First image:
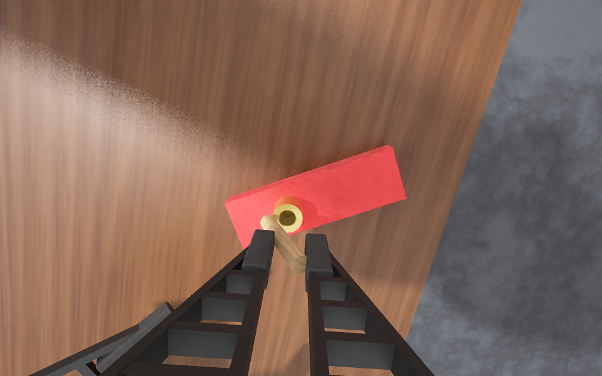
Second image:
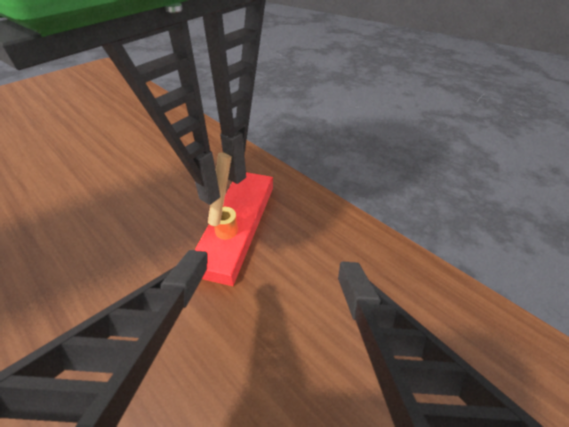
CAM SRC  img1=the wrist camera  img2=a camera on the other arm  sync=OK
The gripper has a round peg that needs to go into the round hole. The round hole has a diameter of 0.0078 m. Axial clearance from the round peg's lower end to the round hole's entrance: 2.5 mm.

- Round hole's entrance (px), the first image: [287, 218]
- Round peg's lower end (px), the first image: [267, 221]
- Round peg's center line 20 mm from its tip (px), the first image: [281, 239]
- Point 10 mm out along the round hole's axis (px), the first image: [286, 226]
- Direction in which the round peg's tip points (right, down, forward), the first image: [-0.37, -0.27, 0.89]
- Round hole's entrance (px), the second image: [223, 215]
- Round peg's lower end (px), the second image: [214, 222]
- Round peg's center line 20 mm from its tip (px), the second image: [218, 192]
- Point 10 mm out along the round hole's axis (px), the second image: [221, 203]
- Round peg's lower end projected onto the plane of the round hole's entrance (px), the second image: [214, 225]
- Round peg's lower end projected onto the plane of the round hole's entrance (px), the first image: [268, 220]
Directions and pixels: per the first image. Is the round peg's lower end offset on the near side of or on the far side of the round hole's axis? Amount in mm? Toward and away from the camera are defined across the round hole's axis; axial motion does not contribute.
2.5 mm to the far side
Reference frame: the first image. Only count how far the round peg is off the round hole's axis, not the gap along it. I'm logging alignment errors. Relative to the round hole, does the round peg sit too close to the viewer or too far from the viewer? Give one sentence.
It sits too far from the viewer.
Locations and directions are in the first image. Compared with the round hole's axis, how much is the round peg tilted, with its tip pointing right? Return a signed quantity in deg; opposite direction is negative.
-21
